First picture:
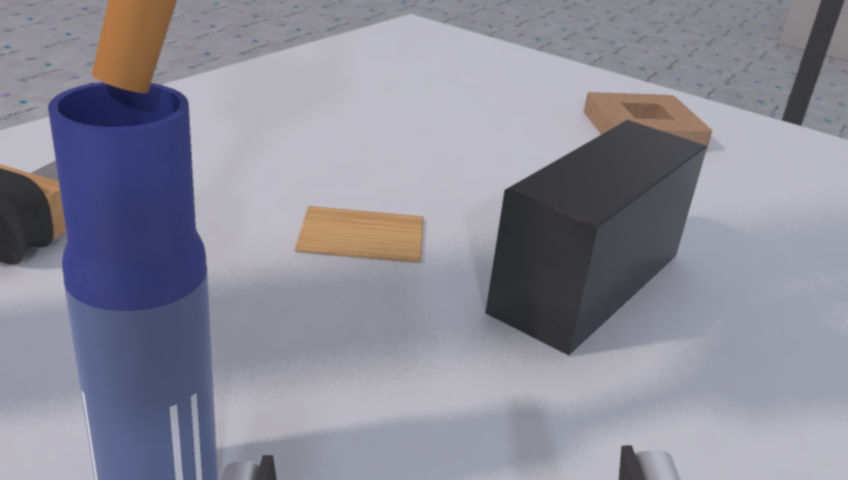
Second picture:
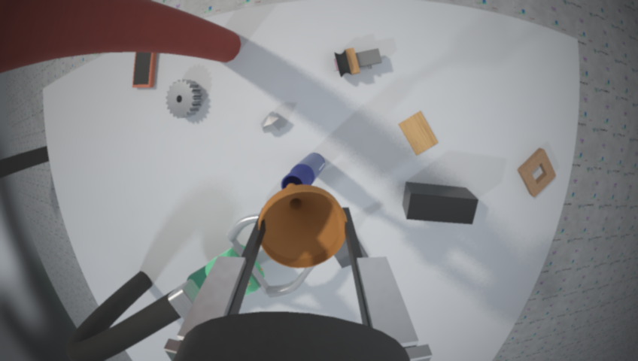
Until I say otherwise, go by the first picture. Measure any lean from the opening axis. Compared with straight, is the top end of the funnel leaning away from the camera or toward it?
Away
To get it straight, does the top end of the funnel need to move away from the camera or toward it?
Toward
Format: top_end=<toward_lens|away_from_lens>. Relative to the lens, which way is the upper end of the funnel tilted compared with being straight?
top_end=away_from_lens
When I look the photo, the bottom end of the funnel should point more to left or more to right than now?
right
